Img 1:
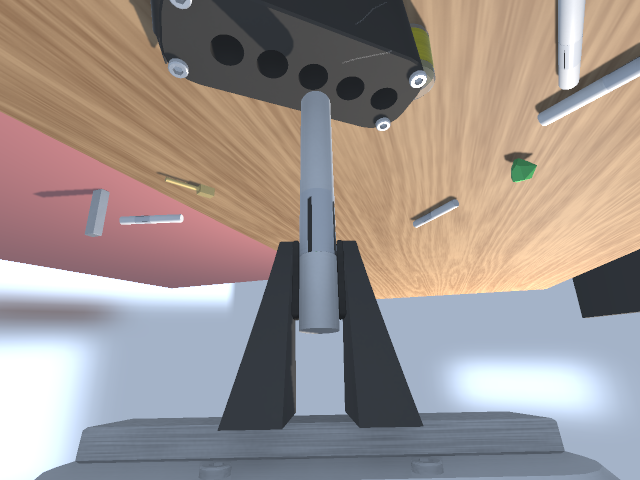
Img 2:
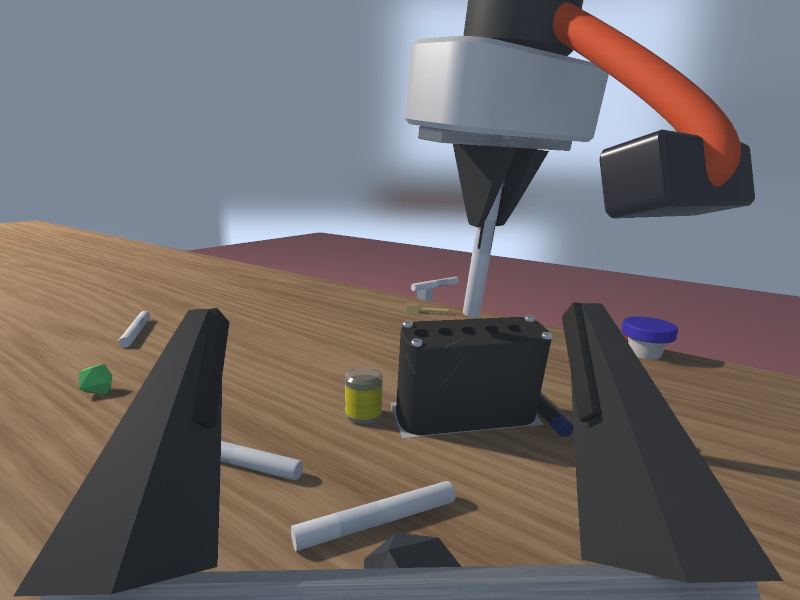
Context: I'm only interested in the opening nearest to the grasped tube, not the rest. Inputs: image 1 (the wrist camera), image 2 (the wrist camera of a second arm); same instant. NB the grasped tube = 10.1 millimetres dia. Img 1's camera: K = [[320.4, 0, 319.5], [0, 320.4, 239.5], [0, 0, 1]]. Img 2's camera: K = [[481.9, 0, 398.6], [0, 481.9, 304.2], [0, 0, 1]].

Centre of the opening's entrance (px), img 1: (313, 77)
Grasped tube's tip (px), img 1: (315, 101)
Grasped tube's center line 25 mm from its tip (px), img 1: (316, 160)
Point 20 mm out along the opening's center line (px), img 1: (317, 119)
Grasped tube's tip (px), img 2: (471, 314)
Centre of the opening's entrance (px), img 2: (470, 330)
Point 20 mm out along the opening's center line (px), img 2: (474, 300)
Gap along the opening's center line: 10.4 mm
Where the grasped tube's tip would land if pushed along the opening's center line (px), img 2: (469, 329)
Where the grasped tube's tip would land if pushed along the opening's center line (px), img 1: (313, 80)

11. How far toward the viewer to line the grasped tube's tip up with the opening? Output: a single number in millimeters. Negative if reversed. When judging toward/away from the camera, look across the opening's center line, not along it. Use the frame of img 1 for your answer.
1.3
